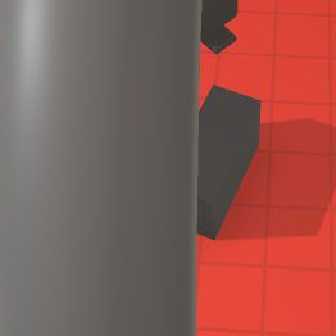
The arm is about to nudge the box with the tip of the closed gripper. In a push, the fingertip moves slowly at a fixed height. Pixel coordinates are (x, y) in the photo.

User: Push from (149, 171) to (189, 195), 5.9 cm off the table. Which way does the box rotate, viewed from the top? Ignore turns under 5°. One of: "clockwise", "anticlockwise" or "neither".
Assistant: anticlockwise
